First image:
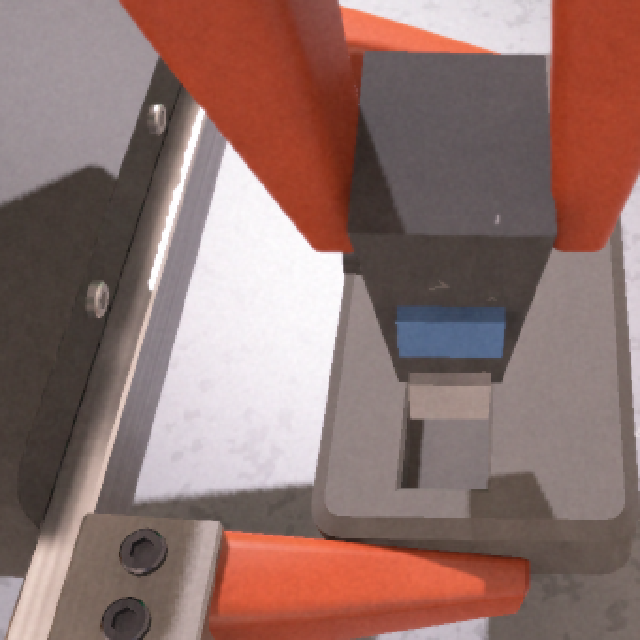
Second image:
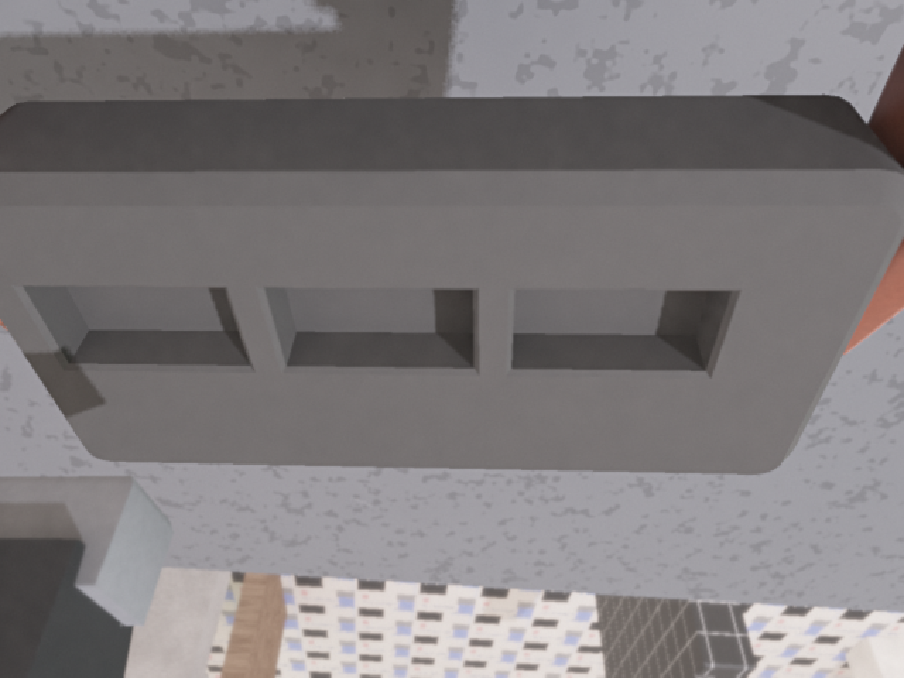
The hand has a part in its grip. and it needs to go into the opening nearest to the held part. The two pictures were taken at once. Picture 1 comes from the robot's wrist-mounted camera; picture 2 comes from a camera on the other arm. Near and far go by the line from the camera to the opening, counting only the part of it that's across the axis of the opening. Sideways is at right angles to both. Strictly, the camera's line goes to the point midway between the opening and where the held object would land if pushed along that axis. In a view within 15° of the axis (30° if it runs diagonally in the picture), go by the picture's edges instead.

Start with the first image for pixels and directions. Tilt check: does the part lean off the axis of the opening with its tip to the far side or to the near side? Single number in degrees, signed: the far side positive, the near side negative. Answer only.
1
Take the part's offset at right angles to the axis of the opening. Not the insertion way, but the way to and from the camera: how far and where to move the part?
1 mm farther from the camera
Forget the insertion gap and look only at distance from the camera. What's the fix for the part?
Move it away from the camera.
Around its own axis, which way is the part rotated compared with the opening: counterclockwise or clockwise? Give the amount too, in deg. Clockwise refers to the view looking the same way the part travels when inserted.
counterclockwise, 2°
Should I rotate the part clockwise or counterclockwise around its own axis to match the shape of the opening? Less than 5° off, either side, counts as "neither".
neither
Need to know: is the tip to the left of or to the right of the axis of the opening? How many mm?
right, 2 mm
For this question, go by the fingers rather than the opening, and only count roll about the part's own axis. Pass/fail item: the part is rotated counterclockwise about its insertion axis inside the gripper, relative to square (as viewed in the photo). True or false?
True
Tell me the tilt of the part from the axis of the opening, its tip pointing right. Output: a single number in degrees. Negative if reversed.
-5
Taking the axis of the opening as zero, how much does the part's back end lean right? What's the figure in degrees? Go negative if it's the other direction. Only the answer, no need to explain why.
5
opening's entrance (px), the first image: (447, 415)
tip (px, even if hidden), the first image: (450, 352)
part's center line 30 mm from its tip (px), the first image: (453, 196)
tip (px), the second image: (58, 500)
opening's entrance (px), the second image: (139, 331)
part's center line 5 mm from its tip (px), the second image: (33, 555)
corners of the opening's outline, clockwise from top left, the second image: (20, 289), (222, 291), (249, 369), (66, 367)
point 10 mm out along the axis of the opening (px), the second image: (101, 405)
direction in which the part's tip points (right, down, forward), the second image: [0.04, -0.76, 0.65]
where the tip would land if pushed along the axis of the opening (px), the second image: (137, 345)
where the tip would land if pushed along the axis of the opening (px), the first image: (461, 421)
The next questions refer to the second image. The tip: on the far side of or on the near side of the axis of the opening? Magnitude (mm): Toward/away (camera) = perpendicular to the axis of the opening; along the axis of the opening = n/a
far side, 2 mm
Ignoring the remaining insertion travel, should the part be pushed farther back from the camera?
No.
